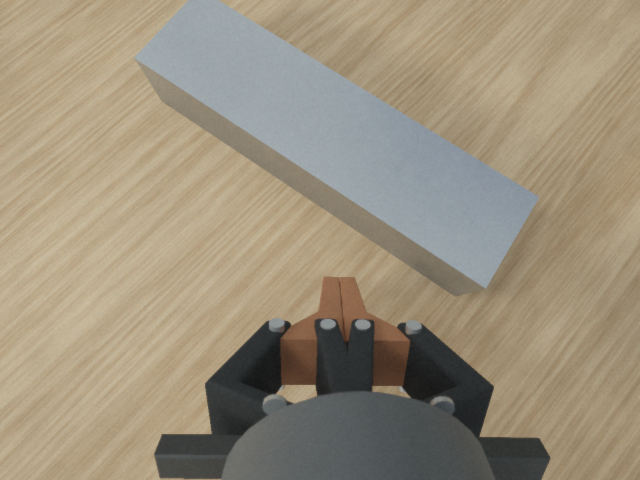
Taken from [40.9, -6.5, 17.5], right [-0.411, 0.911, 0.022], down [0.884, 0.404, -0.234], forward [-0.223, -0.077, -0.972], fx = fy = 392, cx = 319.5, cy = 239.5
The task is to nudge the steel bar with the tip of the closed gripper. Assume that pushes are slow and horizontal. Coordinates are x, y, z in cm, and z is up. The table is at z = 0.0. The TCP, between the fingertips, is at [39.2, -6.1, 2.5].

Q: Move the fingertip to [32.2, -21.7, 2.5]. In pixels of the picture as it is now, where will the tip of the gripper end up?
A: [84, 10]

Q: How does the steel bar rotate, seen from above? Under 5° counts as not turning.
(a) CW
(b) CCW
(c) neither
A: c

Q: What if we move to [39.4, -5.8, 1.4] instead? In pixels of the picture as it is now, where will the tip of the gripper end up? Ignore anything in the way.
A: [341, 308]

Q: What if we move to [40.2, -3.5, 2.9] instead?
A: [394, 351]
